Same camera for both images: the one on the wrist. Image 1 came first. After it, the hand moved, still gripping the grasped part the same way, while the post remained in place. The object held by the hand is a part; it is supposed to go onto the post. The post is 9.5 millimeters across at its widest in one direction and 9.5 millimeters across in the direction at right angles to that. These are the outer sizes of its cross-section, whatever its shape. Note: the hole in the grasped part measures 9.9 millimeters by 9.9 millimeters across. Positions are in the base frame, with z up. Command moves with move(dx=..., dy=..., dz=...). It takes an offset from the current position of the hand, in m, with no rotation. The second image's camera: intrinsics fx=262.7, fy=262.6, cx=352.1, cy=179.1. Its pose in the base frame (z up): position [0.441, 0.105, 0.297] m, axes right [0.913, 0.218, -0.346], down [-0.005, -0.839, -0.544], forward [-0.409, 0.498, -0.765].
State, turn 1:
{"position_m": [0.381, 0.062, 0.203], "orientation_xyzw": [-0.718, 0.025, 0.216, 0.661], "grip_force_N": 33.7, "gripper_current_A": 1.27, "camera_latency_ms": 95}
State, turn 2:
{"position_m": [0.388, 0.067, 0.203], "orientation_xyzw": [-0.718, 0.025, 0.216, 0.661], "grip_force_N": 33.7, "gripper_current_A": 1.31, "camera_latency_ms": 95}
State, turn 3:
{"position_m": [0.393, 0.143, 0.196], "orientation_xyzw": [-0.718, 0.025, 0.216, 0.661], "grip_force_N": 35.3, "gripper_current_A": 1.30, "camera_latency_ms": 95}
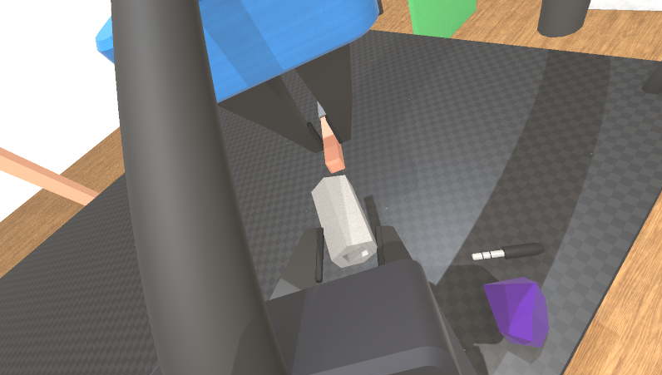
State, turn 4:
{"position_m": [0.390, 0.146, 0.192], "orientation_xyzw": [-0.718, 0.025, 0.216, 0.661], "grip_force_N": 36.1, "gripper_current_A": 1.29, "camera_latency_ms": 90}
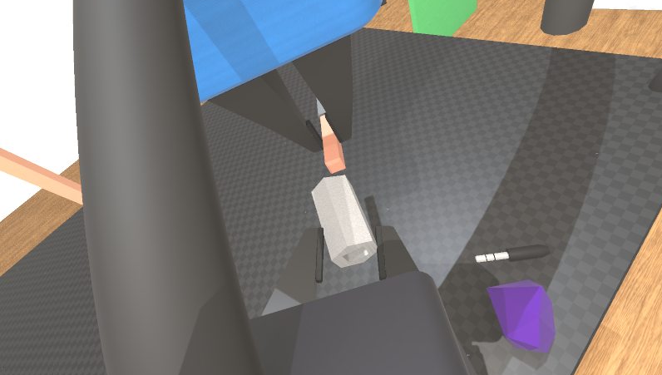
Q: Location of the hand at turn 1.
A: [0.381, 0.062, 0.203]
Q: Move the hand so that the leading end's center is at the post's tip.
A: move(dx=-0.004, dy=0.017, dz=-0.004)
